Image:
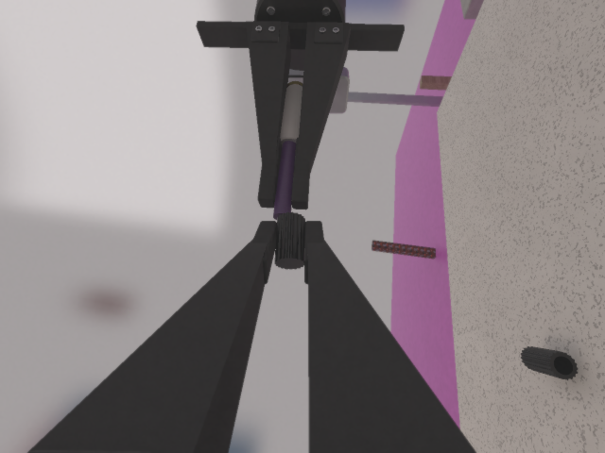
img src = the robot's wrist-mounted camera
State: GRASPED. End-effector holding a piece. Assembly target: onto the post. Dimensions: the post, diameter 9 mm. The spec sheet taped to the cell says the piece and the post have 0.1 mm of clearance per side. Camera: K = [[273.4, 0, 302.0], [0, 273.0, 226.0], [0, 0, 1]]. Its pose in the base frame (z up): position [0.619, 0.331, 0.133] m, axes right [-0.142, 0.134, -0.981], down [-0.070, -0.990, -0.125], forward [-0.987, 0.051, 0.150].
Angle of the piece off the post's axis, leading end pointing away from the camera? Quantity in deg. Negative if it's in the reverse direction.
4.7

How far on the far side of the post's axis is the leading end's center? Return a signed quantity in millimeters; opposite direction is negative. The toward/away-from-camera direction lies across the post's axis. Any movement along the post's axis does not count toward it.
-1.1

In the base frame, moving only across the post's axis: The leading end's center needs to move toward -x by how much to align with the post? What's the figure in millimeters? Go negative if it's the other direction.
0.0

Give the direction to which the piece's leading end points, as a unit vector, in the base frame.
[-0.44, 0.88, 0.18]

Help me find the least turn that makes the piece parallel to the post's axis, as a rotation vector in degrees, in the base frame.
[-4, -1, -4]

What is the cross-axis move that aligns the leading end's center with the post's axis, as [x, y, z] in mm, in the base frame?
[0.0, -0.6, 5.0]

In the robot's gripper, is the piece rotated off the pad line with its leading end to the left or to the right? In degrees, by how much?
0.0°

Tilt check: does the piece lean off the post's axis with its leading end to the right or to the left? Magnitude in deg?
2.9° left
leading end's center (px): (291, 219)
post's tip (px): (281, 217)
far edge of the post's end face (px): (281, 221)
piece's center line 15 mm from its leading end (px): (290, 246)
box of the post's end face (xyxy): [272, 213, 290, 221]
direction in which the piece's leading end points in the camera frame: [0.01, -0.86, 0.50]
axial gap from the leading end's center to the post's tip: 1.2 mm
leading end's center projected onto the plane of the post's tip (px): (291, 217)
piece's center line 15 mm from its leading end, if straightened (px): (288, 247)
